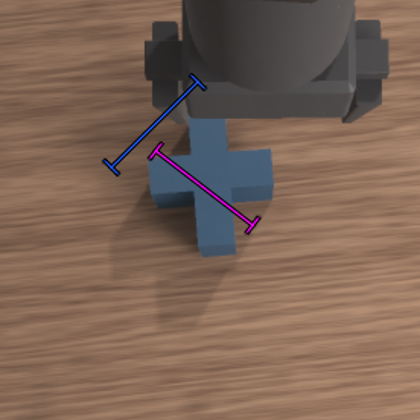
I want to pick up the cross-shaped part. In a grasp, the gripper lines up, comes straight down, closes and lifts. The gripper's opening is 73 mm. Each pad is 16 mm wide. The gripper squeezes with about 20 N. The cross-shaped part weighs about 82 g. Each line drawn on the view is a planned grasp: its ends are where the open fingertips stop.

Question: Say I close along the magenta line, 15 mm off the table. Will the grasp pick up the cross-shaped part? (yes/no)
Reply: yes
